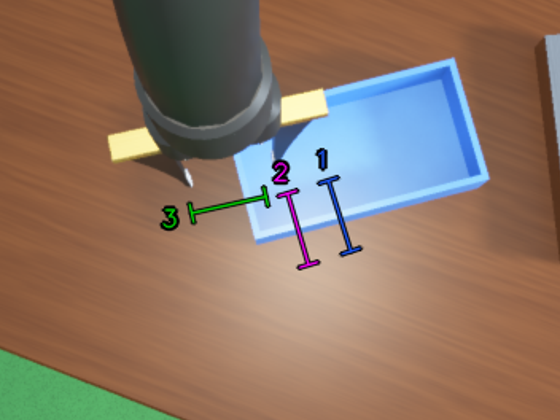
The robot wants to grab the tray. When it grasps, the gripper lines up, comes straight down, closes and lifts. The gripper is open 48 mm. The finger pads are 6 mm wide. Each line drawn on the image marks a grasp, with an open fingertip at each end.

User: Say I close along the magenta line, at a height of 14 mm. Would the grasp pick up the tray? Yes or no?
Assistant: Yes
